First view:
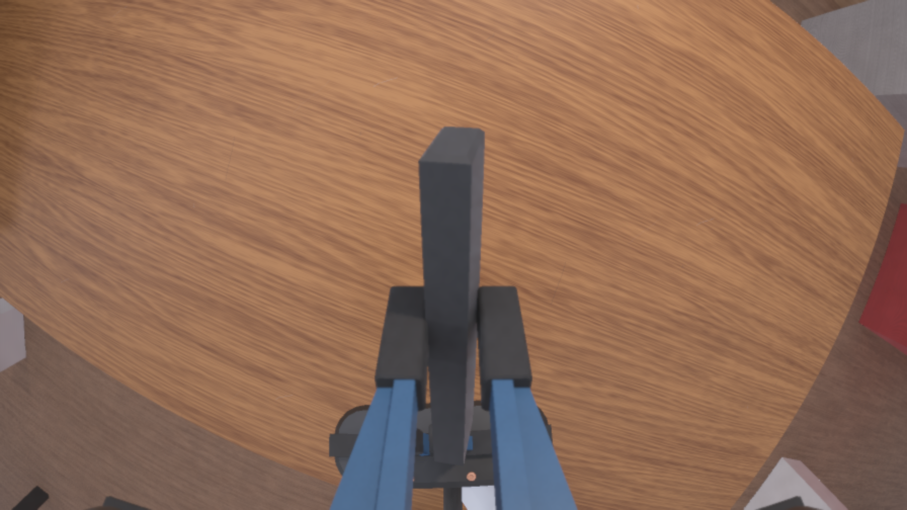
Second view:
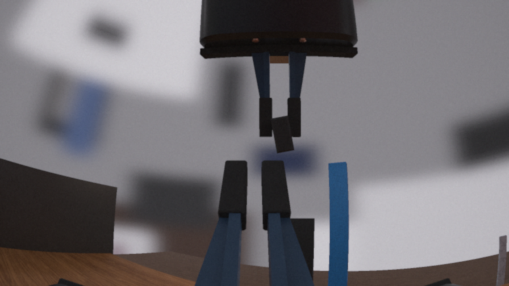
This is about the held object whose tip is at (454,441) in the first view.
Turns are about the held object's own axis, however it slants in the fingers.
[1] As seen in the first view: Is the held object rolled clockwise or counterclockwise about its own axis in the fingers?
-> clockwise
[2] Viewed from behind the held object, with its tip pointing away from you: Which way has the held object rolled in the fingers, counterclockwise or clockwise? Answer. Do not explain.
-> clockwise
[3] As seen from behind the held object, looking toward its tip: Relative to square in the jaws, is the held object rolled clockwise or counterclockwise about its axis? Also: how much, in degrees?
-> 11° clockwise
